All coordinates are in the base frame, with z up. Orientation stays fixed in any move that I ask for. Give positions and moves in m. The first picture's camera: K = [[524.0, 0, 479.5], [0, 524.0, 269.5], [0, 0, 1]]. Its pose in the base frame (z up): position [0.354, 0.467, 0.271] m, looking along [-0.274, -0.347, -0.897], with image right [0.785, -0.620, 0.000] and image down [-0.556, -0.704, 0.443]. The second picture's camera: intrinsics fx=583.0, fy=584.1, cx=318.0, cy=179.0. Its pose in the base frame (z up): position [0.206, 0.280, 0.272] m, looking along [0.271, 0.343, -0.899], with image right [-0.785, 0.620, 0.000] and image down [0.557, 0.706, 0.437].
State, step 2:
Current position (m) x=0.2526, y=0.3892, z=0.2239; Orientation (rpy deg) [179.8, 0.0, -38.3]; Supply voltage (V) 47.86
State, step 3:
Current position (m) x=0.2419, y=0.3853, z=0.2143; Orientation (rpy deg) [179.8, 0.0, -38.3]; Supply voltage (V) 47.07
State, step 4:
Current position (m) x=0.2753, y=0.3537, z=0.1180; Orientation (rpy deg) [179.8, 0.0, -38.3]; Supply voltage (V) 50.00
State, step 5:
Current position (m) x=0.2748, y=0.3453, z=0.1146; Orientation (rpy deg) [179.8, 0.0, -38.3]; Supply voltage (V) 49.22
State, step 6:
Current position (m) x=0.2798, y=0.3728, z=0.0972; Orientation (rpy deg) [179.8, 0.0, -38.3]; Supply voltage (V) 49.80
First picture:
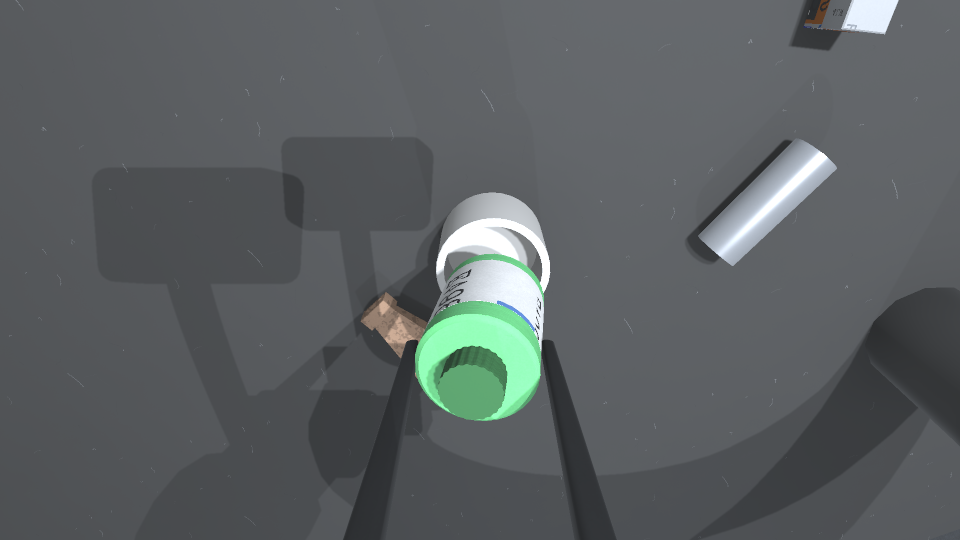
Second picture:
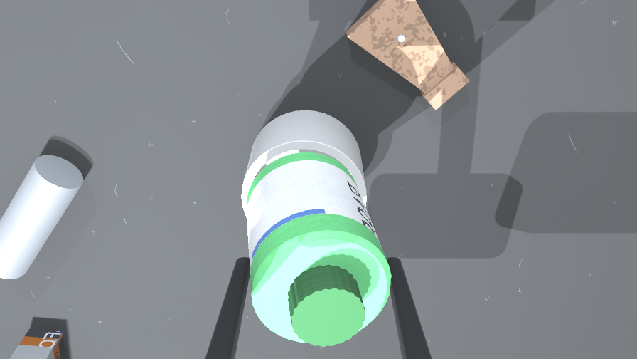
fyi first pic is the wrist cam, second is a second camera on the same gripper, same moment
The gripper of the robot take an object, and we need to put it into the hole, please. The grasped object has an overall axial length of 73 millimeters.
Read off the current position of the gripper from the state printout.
x=0.2798, y=0.3728, z=0.0972
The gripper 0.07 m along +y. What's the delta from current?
x=0.0000, y=0.0700, z=0.0000
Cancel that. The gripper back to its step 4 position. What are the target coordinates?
x=0.2753, y=0.3537, z=0.1180
